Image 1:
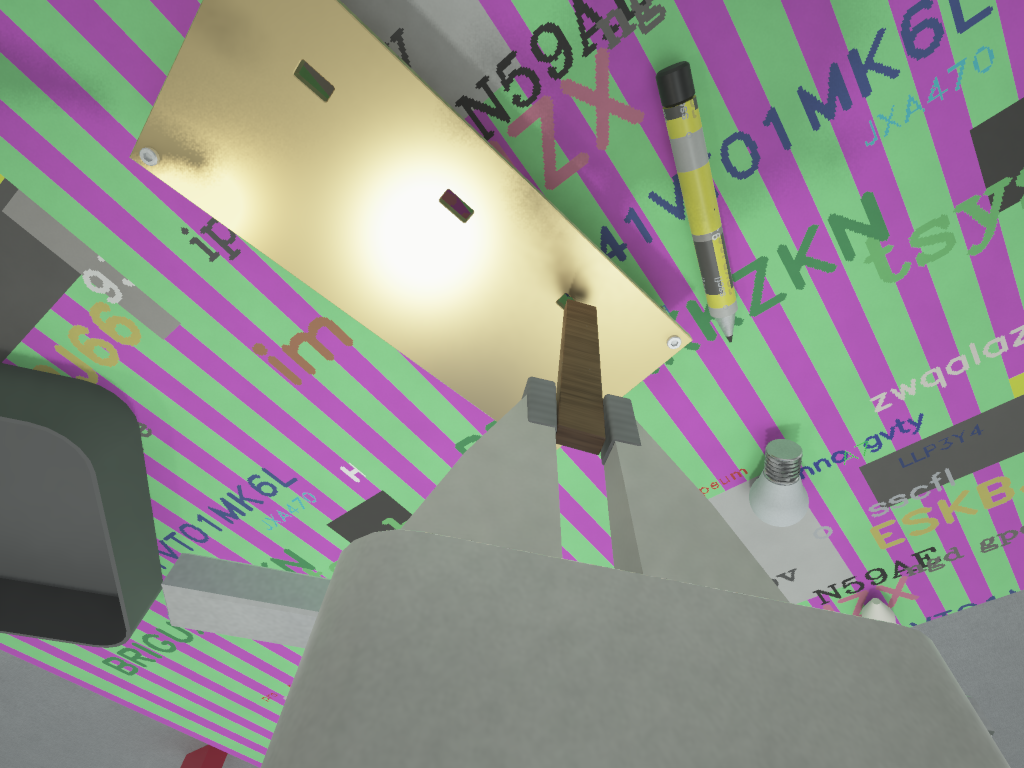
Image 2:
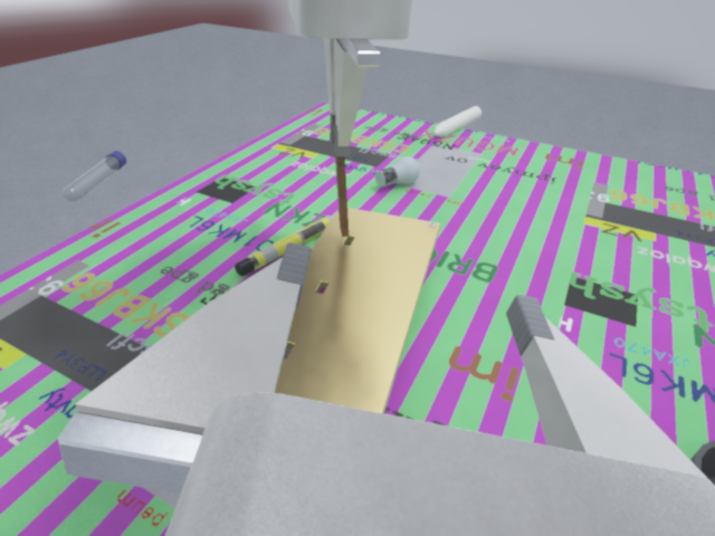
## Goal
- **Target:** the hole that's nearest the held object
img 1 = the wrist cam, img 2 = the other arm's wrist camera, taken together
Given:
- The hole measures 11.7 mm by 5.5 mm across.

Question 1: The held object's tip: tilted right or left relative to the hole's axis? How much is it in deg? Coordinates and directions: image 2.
Right, 2°
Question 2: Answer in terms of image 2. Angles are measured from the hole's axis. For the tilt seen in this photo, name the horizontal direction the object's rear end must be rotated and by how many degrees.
Right, 2°
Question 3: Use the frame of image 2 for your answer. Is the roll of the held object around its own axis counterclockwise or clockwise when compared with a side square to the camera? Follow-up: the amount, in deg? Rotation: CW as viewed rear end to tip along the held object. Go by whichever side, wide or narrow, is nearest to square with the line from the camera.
Can't tell exactly from this view: somewhere between 12° clockwise and 19° counterclockwise. I'd look again from closer, or from another side.
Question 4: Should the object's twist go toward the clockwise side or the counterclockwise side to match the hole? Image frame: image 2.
clockwise
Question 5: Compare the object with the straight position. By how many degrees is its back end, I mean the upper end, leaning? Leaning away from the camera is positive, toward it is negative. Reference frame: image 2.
-7°
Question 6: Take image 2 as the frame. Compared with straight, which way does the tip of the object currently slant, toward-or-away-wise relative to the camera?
Away from the camera
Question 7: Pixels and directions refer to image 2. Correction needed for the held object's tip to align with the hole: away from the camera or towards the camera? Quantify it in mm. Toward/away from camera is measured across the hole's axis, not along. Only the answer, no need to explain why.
Towards, 1.3 mm
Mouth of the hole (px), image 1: (571, 307)
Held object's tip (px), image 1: (580, 308)
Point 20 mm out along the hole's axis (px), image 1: (575, 330)
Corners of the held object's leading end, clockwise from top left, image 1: (567, 298), (596, 306), (592, 319), (563, 311)
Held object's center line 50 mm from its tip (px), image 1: (579, 366)
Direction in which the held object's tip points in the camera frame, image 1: [0.12, -0.46, 0.88]
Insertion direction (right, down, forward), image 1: [0.02, -0.54, 0.84]
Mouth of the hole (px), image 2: (348, 240)
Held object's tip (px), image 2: (344, 232)
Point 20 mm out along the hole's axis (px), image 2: (348, 217)
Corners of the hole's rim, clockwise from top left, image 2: (347, 235), (354, 237), (349, 245), (342, 244)
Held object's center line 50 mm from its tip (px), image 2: (340, 174)
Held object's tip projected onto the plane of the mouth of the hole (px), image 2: (344, 239)
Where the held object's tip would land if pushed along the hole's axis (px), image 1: (578, 301)
